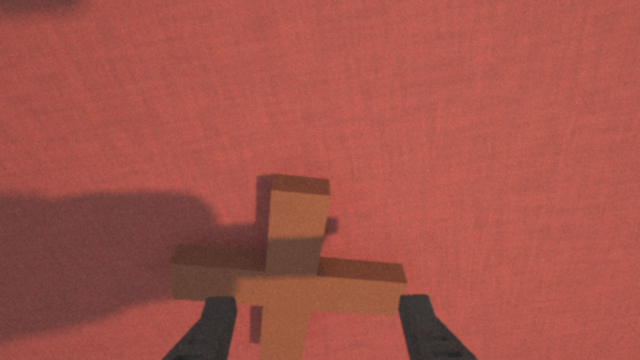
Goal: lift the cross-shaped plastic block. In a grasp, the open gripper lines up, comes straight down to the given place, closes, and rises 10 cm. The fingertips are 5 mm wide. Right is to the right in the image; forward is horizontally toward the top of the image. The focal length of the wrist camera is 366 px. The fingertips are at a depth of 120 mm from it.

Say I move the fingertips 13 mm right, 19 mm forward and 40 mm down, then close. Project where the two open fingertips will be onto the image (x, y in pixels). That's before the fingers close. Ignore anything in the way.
(282, 189) and (416, 188)

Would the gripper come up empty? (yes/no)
yes
